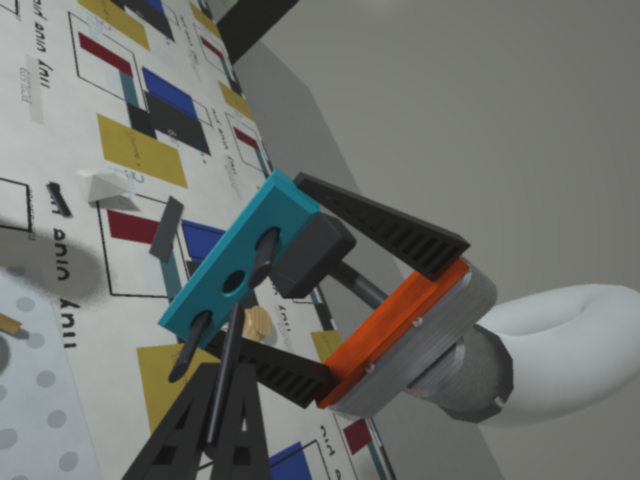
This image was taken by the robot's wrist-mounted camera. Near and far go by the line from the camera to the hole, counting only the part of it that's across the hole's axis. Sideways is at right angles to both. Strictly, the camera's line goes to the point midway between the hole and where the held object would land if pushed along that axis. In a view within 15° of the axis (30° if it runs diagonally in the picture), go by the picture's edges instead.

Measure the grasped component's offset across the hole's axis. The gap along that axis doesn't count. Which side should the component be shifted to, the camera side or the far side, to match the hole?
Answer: The far side, 7.6 mm.
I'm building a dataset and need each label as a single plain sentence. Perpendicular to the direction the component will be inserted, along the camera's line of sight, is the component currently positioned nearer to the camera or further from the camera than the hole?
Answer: It is positioned nearer to the camera.
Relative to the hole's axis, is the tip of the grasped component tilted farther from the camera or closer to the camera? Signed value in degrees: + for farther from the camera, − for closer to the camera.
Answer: -21
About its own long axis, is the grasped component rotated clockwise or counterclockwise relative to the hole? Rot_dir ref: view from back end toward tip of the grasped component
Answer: counterclockwise
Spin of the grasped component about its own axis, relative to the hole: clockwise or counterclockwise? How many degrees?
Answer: 35° counterclockwise
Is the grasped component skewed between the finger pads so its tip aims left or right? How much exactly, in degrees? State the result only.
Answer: 0°
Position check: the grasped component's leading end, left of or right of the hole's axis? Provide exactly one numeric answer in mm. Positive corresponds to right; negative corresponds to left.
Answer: 4.5
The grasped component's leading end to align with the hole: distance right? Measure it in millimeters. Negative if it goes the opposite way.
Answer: -4.5
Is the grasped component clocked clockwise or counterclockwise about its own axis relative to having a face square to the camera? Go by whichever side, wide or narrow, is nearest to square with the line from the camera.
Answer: counterclockwise
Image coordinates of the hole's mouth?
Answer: (233, 283)
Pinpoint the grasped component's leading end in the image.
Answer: (238, 313)
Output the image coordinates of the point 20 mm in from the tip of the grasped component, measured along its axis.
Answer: (225, 383)
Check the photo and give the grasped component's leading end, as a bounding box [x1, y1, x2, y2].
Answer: [231, 301, 245, 323]
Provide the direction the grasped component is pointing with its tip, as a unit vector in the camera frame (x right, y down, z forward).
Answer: [-0.01, -0.67, 0.74]
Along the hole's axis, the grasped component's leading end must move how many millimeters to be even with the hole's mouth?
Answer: 28.7 mm
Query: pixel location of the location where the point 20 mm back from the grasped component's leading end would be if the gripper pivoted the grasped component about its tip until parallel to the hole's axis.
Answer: (224, 361)
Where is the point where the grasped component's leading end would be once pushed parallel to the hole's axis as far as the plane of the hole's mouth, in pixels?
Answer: (252, 268)
